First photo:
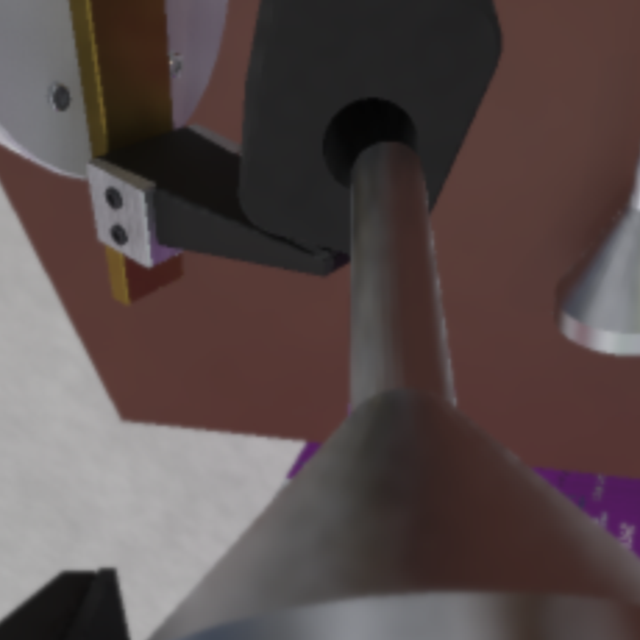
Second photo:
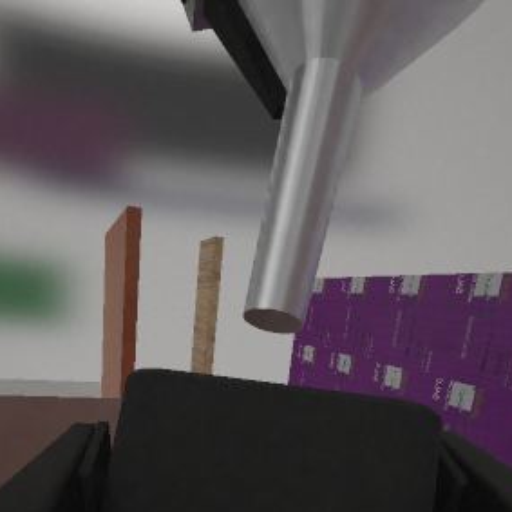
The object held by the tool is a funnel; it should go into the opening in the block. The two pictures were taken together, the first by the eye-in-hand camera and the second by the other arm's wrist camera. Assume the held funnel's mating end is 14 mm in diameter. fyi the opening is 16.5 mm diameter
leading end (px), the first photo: (387, 176)
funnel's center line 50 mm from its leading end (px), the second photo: (327, 79)
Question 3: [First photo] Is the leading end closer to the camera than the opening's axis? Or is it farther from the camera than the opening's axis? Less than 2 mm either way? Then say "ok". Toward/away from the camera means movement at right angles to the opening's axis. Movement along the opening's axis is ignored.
closer
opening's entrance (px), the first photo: (370, 148)
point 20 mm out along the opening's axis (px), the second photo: (307, 304)
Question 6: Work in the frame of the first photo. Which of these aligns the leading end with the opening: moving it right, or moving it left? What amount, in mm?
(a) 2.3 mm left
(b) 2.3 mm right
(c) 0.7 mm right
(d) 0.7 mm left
a
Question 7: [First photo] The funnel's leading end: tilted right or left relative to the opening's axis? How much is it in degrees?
right, 1°
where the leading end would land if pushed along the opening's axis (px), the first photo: (381, 116)
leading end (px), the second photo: (272, 321)
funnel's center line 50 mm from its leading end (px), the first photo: (404, 441)
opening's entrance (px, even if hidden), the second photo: (290, 412)
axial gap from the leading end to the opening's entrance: 16.2 mm
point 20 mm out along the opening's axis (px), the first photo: (376, 223)
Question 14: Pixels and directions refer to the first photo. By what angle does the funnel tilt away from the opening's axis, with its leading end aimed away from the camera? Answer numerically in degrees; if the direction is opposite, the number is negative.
-3
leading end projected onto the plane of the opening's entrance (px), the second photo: (258, 408)
